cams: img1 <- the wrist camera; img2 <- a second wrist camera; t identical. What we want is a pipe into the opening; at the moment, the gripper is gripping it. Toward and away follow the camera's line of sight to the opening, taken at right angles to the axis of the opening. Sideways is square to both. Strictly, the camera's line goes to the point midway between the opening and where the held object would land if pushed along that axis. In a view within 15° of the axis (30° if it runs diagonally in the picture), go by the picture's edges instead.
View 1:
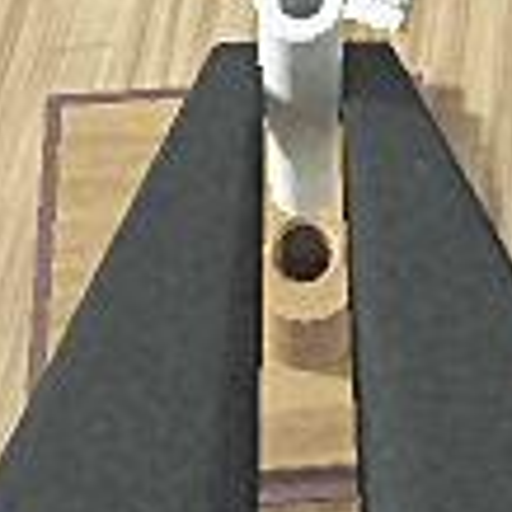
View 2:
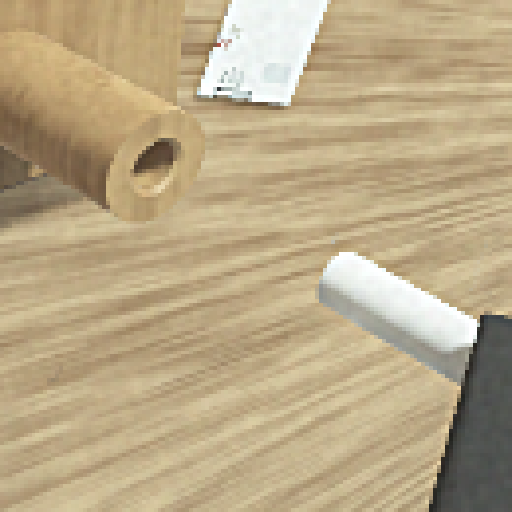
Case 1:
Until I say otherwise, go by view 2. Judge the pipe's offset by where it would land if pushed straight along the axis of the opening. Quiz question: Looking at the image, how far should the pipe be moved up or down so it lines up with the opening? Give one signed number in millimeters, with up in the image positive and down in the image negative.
+1.0 mm
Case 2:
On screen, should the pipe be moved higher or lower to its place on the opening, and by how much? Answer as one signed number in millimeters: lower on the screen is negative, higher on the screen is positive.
+1.0 mm
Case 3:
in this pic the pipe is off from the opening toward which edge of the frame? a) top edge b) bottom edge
b
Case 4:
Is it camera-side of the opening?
Yes.
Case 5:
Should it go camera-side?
No.
